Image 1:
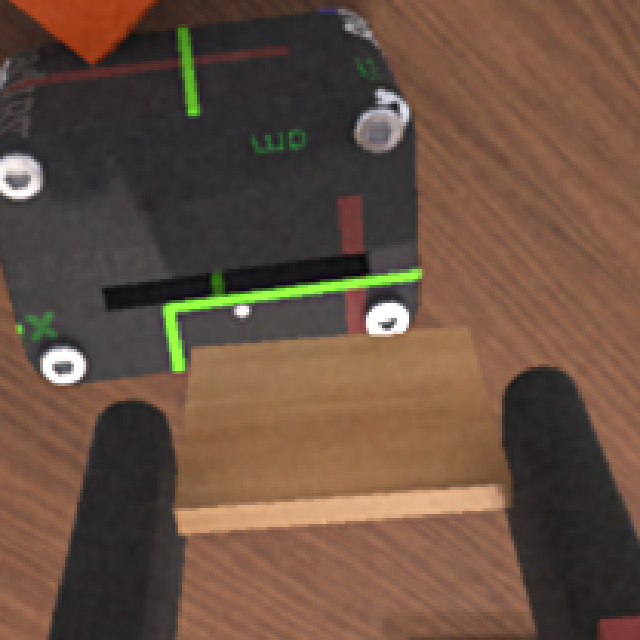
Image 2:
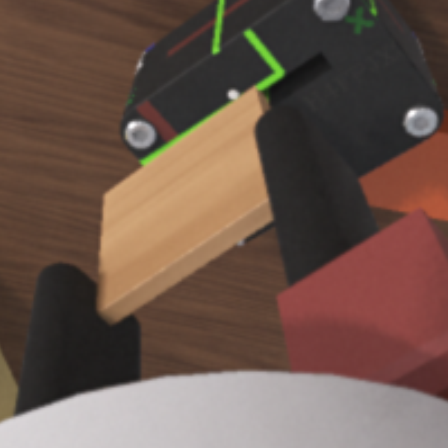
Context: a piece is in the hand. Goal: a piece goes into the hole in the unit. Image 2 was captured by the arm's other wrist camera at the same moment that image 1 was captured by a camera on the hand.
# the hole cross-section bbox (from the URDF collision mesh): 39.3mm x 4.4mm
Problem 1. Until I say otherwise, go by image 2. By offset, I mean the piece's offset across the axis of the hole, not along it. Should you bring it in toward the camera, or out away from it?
In toward the camera

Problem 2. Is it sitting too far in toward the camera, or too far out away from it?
Too far out away from it

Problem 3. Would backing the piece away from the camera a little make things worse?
Yes

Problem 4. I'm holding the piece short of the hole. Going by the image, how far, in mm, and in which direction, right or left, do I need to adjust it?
12.4 mm, right

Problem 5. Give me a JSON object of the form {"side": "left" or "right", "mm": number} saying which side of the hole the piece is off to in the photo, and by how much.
{"side": "left", "mm": 12.4}

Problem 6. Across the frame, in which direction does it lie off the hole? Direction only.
left

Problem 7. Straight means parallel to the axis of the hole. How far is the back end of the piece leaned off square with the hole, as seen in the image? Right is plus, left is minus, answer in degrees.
7°
